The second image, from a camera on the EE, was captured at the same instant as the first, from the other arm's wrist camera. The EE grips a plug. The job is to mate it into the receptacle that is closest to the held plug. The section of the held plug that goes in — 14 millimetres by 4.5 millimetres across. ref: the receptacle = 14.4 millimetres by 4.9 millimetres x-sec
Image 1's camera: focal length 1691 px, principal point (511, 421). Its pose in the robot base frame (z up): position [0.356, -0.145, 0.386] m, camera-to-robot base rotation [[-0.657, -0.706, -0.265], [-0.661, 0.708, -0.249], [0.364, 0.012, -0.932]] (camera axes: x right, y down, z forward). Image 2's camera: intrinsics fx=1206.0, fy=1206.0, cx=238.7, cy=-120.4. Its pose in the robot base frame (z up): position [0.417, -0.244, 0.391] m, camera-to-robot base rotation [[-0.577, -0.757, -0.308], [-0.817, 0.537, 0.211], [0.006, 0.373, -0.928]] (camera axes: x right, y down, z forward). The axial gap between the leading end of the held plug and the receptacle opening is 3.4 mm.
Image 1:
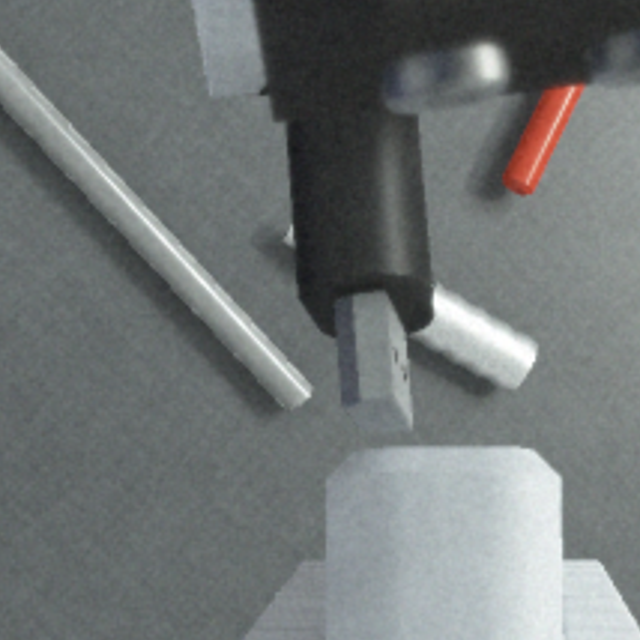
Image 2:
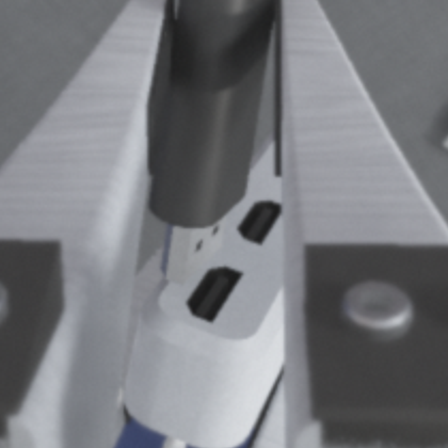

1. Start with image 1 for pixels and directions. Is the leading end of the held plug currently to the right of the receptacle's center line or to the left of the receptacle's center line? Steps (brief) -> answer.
Tip at (377, 417), receptacle at (430, 458)
Gap along the axis ≈ 3.4 mm
Pushed straight in, it lands at (377, 458)
Its miss has a component of 52.8 px to the left
Scale that way ≈ 12.09 px/mm
Offset = 52.8 / 12.09 = 4.4 mm
Answer: left

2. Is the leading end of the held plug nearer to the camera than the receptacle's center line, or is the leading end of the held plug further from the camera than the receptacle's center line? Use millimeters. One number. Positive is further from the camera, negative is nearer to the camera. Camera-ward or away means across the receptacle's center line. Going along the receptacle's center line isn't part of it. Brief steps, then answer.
Image 1: tip at (377, 417), receptacle at (430, 458)
Image 2: tip at (188, 261), receptacle at (213, 291)
Let g be the gap along the axis, d the offset away from image 1's camera, and s the offset to the right in image 1
s ≈ -4.4 mm
In image 1 it looks 3.4 mm out along the axis: 1.0 g - 0.1 d = 3.4
In image 2 it looks 3.1 mm out along the axis: 0.84 g + 0.53 d - 0.09 s = 3.1
Solving: g = 3.4 mm, d = -0.2 mm
Answer: -0.2

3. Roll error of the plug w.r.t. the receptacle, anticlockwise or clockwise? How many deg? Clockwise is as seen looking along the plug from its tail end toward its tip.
4° clockwise

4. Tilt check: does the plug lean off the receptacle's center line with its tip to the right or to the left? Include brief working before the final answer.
Tip at (377, 417)
20 mm back along its center line: (359, 188)
If it were straight, that would be at (376, 182)
The difference has a component of 17.8 px to the left
At about 11.83 px/mm, that's 17.8 / 11.83 = 1.5 mm
Its tail end leans asin(1.5 / 20) = 4° that way, so its tip points to the right
Answer: right

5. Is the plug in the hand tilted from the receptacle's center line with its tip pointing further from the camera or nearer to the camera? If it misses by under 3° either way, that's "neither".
nearer

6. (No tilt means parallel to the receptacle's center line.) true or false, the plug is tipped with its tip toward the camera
true
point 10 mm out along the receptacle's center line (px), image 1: (429, 339)
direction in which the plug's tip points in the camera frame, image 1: [0.09, 0.98, -0.19]
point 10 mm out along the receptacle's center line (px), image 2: (226, 229)
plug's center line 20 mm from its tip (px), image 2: (209, 129)
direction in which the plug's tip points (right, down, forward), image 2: [-0.15, 0.98, 0.15]
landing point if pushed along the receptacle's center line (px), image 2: (184, 282)

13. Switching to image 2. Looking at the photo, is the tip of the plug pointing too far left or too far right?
It's pointing too far right.

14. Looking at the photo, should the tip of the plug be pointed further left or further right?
It should be pointed further left.
